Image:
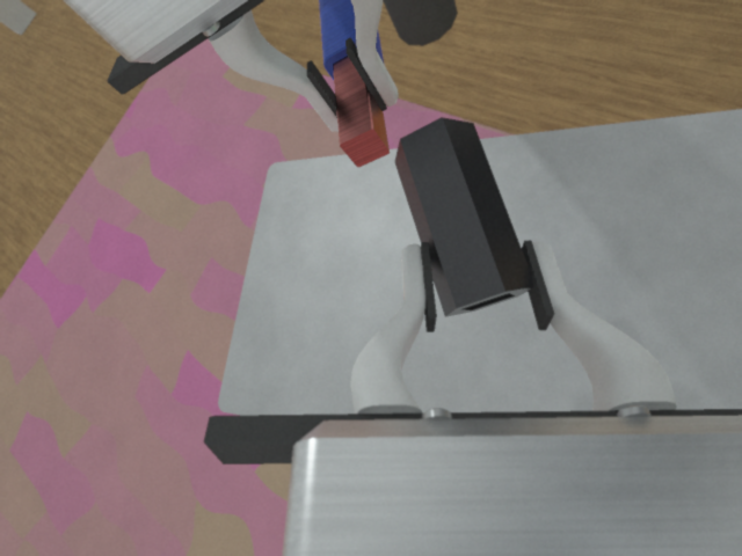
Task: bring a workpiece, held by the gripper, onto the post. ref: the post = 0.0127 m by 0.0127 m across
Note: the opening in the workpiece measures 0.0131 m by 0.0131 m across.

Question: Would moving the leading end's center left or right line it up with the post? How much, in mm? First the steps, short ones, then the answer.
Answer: Leading end at (432, 142), post at (365, 149)
Gap along the axis ≈ 11.4 mm
Pushed straight on, it lands at (426, 115)
Its miss has a component of 66.0 px right
Scale that way ≈ 3.17 px/mm
Offset = 66.0 / 3.17 = 20.8 mm
So: left, 20.8 mm
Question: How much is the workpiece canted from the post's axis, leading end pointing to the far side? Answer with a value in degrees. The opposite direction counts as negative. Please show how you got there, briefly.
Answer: If it were straight, the workpiece would be seen about 46° from end-on
It's seen about 63° from end-on
Its back end leans 63 - 46 = 17° to the far side, so its leading end points to the near side
So: -17
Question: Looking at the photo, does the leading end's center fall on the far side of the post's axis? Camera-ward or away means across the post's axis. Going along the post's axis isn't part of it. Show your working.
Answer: Leading end at (432, 142), post at (365, 149)
Gap along the axis ≈ 11.4 mm
Pushed straight on, it lands at (426, 115)
Its miss has a component of 20.7 px to the near side
Scale that way ≈ 2.39 px/mm
Offset = 20.7 / 2.39 = 8.7 mm
So: no
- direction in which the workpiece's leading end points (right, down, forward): [-0.27, -0.93, 0.23]
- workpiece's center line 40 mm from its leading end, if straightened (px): (458, 256)
